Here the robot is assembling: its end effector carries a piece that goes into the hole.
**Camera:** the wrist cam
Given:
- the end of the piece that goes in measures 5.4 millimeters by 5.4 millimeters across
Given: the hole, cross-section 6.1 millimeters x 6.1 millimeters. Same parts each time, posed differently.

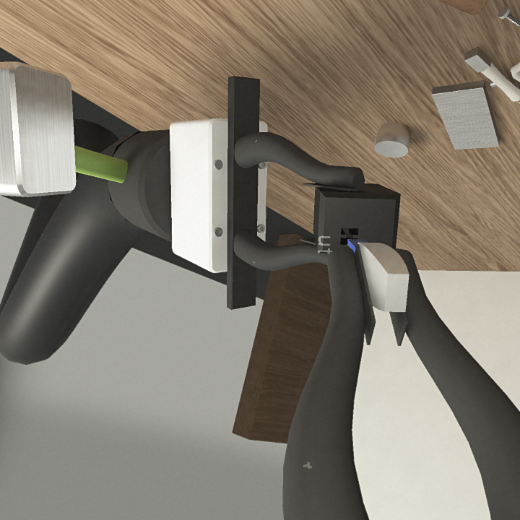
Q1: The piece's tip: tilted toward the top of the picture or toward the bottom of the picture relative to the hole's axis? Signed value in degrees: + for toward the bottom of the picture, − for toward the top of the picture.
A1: 0

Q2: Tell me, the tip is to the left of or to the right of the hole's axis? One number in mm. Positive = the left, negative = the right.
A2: -0.1

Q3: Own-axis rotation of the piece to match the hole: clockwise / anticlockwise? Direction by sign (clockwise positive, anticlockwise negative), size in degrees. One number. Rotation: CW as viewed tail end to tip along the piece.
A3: 0

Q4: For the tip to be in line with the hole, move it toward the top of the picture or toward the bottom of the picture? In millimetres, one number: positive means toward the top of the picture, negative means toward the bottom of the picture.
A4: 0.2

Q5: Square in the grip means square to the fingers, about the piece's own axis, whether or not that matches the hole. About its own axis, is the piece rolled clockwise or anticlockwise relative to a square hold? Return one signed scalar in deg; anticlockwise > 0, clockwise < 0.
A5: 0

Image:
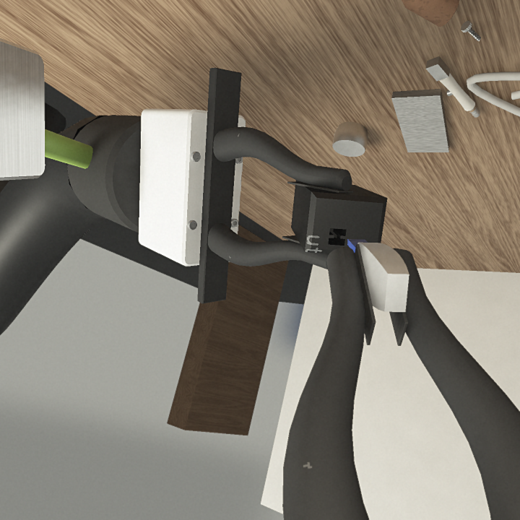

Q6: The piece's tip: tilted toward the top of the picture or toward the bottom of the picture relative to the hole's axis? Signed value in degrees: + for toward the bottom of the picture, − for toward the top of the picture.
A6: 1

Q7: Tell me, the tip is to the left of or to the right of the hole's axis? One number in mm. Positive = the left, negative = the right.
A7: -1.3

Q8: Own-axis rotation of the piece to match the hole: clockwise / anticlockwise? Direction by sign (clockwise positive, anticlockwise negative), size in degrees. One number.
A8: 4

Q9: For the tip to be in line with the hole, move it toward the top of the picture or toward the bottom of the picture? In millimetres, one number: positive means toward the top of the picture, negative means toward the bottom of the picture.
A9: -1.2

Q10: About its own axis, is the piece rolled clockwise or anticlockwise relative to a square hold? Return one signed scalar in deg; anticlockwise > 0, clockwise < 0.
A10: 0

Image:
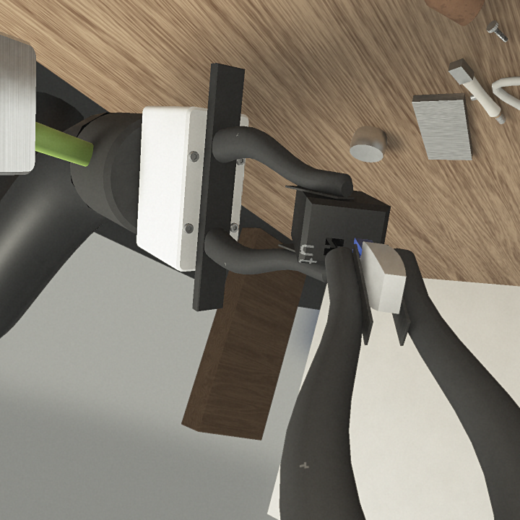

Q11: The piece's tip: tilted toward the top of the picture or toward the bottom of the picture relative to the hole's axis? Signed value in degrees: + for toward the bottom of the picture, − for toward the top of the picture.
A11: 0

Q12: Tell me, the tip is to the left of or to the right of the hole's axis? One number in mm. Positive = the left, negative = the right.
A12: -7.9

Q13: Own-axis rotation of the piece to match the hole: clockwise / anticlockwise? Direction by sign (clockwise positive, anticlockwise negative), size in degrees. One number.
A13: 0

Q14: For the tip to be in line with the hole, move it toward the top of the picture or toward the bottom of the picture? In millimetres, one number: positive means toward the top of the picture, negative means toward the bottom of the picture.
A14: -1.6

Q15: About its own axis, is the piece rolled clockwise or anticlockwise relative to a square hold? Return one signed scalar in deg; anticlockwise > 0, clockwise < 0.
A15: -5
